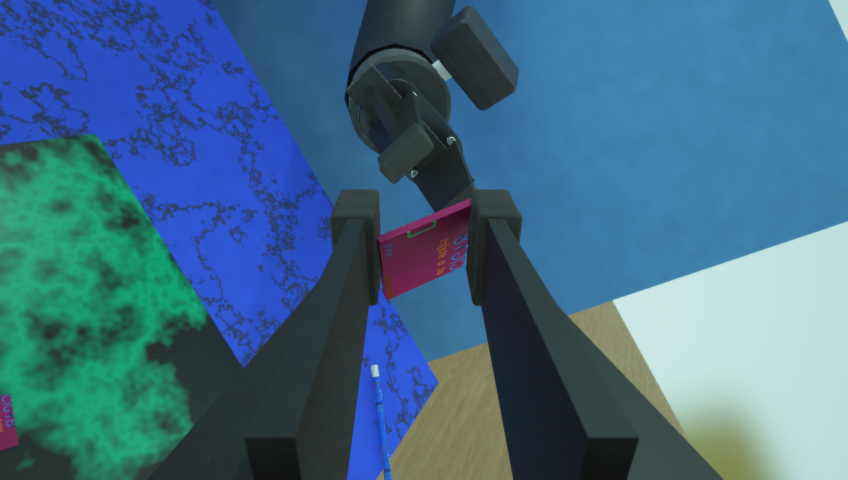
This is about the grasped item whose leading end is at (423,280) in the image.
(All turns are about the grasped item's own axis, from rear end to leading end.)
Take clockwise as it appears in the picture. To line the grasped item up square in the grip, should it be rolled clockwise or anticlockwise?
clockwise
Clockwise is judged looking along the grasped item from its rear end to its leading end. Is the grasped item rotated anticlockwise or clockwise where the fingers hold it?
anticlockwise
